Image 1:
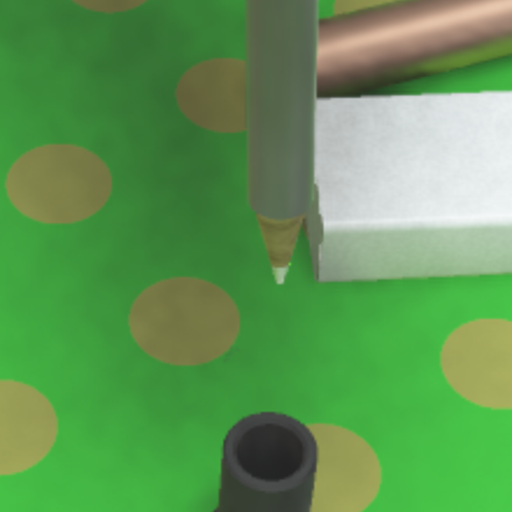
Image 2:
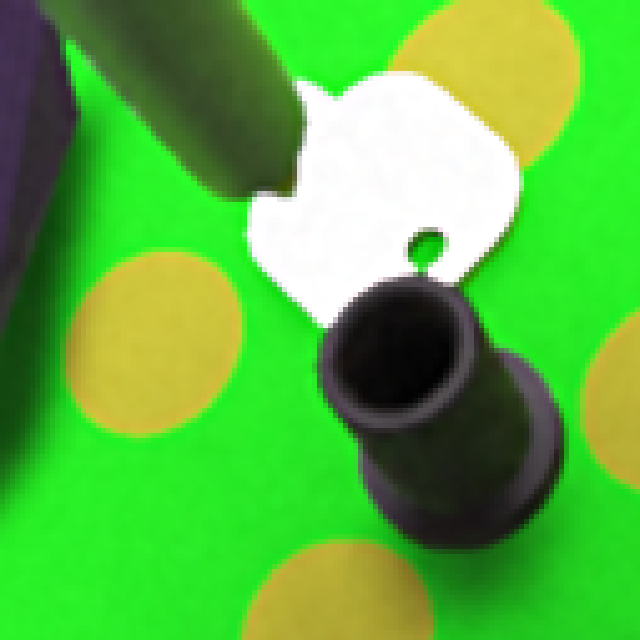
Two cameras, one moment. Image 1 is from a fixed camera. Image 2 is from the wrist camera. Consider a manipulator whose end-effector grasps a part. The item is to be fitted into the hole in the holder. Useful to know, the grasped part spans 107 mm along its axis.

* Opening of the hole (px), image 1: (270, 449)
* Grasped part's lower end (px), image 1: (279, 281)
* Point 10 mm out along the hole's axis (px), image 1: (275, 404)
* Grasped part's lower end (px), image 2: (294, 196)
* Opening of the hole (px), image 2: (396, 351)
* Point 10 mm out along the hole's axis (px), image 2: (365, 306)
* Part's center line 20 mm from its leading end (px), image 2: (220, 100)
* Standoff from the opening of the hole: 33.2 mm
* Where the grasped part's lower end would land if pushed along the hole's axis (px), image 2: (407, 363)
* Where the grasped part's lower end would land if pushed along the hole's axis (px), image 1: (263, 443)
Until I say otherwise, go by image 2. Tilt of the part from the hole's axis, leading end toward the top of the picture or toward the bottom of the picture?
Up
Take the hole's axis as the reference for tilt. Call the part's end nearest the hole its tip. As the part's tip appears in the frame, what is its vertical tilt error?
Tip tilted up
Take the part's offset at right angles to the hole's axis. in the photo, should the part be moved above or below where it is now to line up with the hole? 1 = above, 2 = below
1
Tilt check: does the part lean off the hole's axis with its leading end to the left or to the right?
Left
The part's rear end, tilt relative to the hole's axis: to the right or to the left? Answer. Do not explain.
Right
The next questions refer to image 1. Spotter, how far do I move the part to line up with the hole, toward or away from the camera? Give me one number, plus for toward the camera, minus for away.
+0.8 mm
